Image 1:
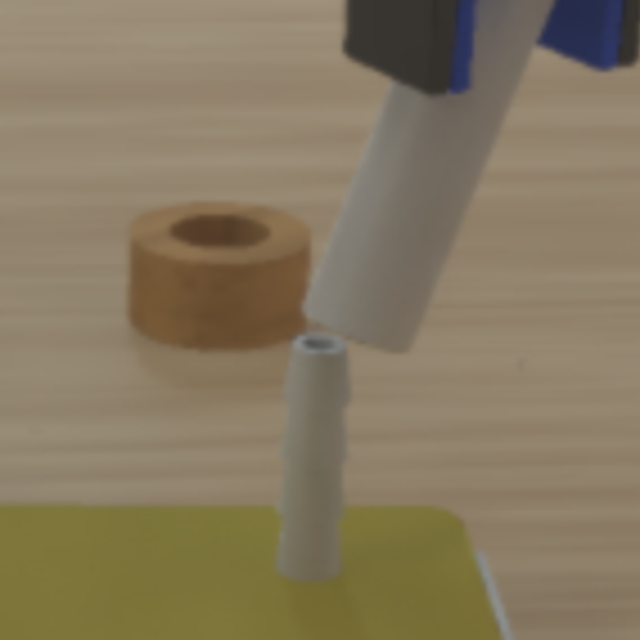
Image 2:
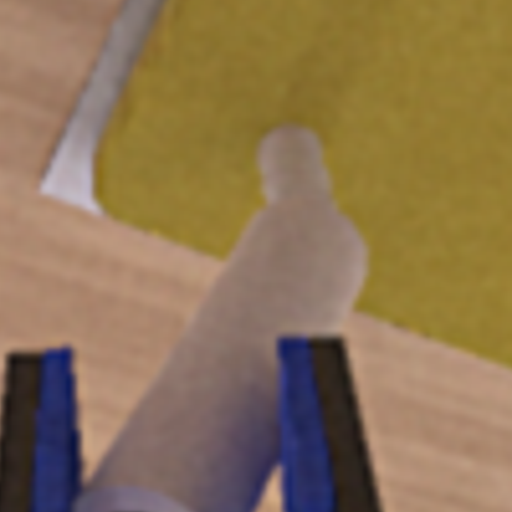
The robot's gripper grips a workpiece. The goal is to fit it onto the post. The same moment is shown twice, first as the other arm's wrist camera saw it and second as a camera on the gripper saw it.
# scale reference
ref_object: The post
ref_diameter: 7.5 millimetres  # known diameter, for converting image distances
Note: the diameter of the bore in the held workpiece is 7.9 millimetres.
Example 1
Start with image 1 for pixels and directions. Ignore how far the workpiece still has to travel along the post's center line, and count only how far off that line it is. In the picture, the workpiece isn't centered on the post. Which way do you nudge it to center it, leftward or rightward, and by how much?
Leftward, 3.7 mm
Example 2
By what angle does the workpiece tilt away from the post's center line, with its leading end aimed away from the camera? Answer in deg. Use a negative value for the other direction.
-10
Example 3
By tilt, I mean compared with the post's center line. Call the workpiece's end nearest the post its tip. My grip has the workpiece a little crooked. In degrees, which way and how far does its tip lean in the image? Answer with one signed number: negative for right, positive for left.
18°
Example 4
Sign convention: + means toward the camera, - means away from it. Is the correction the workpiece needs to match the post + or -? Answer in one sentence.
The correction is -.
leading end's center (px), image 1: x=355, y=330
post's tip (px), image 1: x=320, y=343
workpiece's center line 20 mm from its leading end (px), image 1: x=426, y=155
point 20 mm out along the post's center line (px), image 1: x=329, y=167
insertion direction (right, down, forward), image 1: [-0.02, 0.90, 0.44]
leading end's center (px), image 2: x=305, y=253
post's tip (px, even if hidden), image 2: x=315, y=278
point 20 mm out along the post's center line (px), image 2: x=339, y=395
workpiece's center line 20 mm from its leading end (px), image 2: x=246, y=361
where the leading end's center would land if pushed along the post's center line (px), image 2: x=302, y=237
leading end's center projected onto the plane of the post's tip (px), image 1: x=354, y=357
